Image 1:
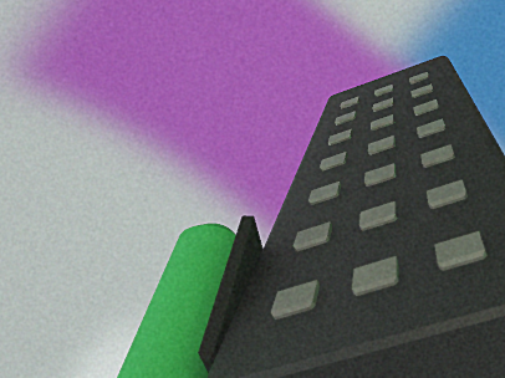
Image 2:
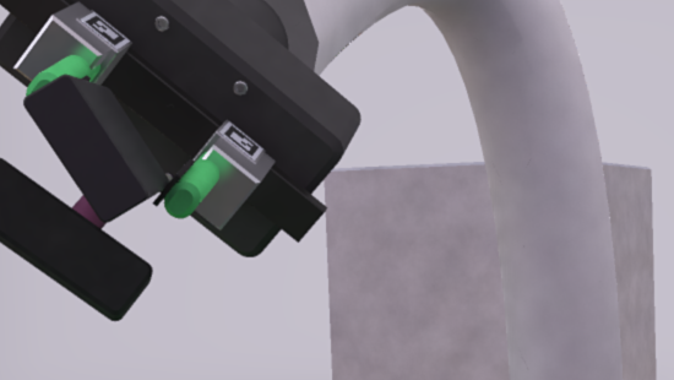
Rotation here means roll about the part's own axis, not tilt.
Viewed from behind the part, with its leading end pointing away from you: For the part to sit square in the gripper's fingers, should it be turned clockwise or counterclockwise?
clockwise
